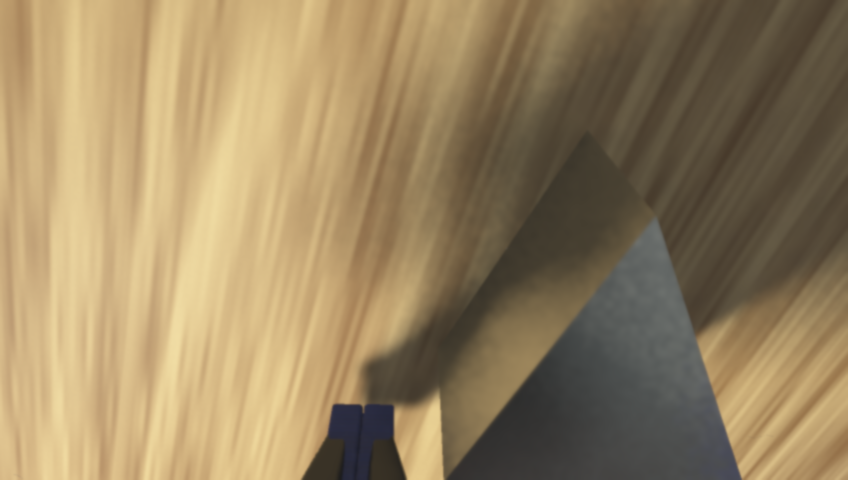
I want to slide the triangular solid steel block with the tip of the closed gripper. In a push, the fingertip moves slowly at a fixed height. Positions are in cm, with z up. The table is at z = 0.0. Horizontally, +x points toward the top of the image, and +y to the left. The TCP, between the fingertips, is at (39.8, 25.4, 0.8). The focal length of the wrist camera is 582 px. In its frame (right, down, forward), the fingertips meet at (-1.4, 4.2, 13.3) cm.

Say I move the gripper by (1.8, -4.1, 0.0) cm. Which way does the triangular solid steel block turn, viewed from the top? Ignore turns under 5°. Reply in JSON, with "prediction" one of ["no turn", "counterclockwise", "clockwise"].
{"prediction": "no turn"}

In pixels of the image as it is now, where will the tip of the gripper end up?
(549, 362)

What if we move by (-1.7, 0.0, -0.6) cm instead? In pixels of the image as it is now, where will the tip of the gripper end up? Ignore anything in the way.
(369, 455)

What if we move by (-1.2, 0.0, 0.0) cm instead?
(366, 460)
